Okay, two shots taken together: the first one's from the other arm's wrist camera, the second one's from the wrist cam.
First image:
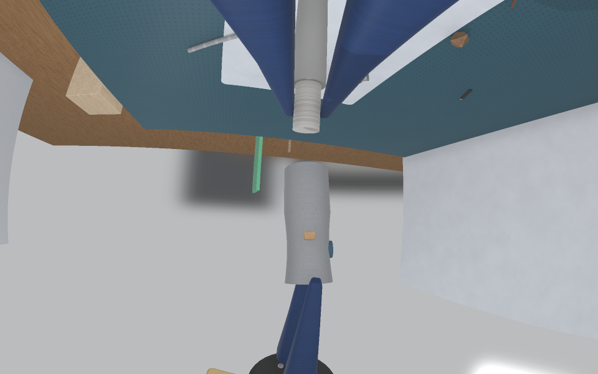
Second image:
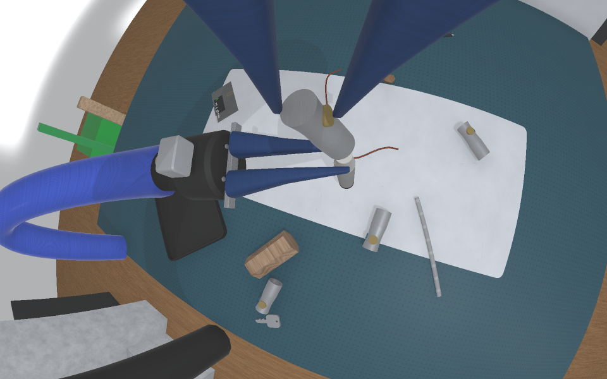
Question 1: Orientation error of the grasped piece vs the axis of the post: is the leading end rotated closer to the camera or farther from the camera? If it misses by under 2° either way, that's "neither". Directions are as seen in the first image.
farther

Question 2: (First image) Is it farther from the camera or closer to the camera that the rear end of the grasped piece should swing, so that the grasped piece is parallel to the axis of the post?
farther
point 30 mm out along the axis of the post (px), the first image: x=302, y=184
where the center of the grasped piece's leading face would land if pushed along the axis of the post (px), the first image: x=308, y=129
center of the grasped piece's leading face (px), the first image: x=306, y=170
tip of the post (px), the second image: x=343, y=154
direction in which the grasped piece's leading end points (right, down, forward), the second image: [0.50, 0.18, 0.85]

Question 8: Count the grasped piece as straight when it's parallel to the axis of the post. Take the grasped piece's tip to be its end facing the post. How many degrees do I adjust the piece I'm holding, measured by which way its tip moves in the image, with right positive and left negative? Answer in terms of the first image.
4°

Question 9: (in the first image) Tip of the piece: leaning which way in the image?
Left
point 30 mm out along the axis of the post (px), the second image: x=342, y=143

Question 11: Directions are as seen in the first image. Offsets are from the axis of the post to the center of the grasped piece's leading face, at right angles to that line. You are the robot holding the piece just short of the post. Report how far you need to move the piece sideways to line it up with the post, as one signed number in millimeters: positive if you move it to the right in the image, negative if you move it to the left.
-1.3 mm

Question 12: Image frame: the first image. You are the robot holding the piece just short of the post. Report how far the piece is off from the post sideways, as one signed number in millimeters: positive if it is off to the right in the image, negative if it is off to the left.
+1.3 mm
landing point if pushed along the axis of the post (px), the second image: x=341, y=153
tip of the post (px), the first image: x=305, y=130
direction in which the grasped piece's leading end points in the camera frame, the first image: [-0.02, -0.95, 0.31]
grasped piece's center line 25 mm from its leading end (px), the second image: x=325, y=131
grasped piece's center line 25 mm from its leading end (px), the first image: x=307, y=215
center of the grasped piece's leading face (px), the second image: x=339, y=144
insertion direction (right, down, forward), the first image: [0.06, -1.00, -0.02]
